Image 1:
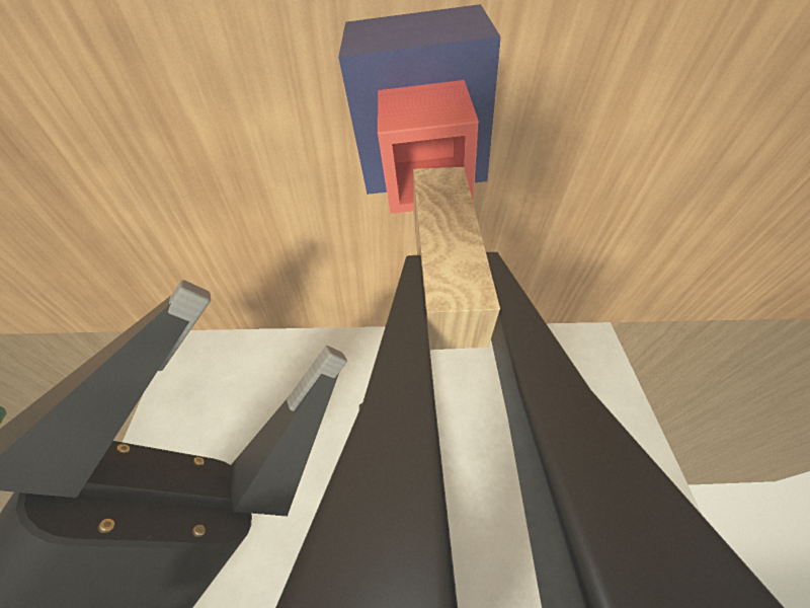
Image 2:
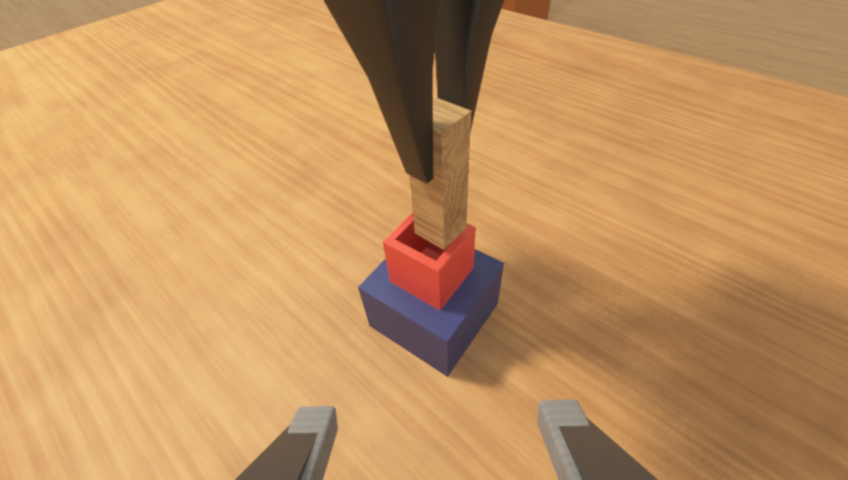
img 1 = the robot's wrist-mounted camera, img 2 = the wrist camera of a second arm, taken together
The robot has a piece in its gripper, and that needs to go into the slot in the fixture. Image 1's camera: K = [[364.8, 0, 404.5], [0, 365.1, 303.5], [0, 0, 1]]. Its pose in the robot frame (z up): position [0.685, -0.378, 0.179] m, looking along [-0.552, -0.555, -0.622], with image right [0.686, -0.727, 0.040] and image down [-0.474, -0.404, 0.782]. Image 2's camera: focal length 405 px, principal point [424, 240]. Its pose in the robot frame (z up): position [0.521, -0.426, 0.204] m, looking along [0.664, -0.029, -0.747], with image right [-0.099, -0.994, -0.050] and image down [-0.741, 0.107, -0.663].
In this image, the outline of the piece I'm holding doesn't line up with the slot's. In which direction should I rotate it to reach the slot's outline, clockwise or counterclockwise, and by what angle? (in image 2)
Counterclockwise, 4.3°.

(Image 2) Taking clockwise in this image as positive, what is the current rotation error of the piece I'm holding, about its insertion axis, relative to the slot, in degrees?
+4.3°

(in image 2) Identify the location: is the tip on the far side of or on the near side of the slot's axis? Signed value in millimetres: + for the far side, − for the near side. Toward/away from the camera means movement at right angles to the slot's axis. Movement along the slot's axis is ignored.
-1.1
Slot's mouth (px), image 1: [429, 172]
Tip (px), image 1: [437, 189]
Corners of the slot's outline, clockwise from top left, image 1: [391, 143], [465, 135], [463, 197], [399, 204]
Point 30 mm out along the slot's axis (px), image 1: [438, 232]
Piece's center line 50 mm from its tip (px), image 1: [456, 306]
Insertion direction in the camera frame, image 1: [-0.04, -0.78, 0.62]
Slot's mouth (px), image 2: [429, 233]
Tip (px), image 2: [440, 230]
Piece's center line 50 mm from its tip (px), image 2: [438, 133]
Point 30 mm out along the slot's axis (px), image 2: [426, 182]
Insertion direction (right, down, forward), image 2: [0.05, 0.66, 0.75]
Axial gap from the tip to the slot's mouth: 3.1 mm
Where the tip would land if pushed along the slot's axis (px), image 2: [440, 235]
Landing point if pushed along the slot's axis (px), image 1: [436, 184]

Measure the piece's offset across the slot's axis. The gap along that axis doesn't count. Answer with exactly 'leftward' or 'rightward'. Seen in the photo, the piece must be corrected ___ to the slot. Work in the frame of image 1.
leftward

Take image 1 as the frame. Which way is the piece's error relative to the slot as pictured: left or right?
Right
